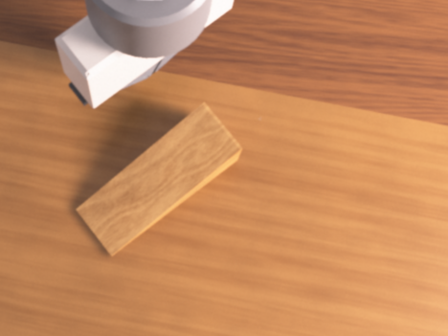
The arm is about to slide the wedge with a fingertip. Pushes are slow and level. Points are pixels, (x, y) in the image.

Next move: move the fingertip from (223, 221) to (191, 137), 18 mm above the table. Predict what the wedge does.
It slides, and turns counterclockwise by about 30° (seen from above).
